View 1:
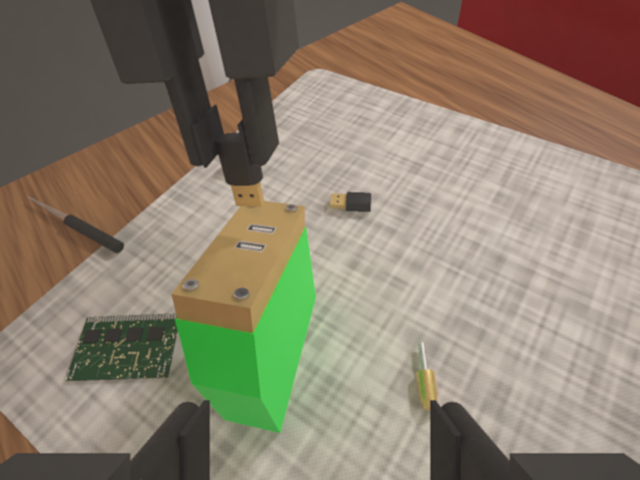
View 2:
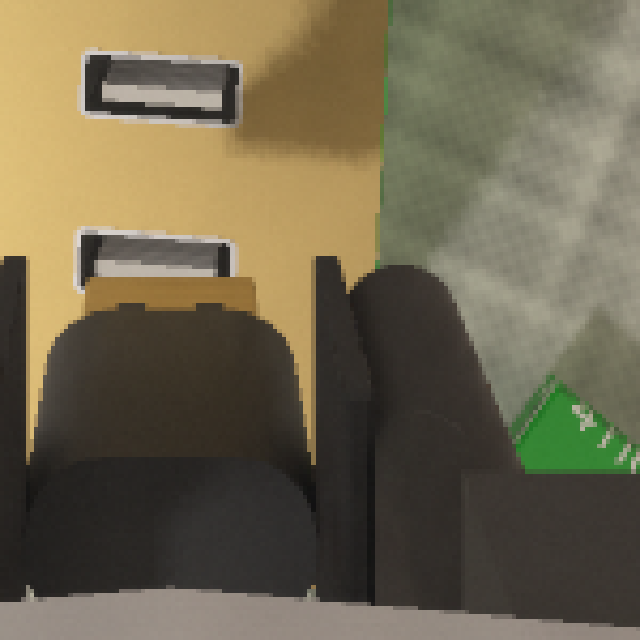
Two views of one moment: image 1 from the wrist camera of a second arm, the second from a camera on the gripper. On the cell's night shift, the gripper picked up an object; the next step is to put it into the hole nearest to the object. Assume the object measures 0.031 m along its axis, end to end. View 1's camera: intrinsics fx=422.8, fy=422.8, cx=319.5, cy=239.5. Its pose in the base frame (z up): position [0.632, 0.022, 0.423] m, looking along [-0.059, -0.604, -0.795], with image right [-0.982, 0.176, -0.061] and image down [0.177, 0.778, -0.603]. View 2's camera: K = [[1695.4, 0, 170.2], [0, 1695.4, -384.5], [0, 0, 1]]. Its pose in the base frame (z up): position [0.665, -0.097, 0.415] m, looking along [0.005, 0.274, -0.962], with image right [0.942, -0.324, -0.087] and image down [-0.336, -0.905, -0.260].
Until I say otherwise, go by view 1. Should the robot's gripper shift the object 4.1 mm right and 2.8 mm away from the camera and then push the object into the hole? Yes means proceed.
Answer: No. Tilt the object's rear end 7 deg right, pivoting on its tip. Turn it 2 deg clockwise, as seen from its rear end. Then make that move, and slide it straight in.
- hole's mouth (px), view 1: [261, 228]
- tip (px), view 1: [250, 204]
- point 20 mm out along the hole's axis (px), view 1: [258, 190]
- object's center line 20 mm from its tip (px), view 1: [240, 163]
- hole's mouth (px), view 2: [154, 266]
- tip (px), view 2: [170, 307]
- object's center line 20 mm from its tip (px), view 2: [170, 444]
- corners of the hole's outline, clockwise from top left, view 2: [80, 231], [231, 244], [229, 301], [78, 288]
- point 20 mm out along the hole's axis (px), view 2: [121, 396]
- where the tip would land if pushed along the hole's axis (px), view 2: [190, 219]
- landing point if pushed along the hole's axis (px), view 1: [252, 232]
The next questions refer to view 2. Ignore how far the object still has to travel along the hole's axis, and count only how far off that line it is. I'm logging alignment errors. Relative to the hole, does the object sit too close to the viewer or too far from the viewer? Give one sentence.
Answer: It sits too close to the viewer.
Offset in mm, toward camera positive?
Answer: 4.6 mm
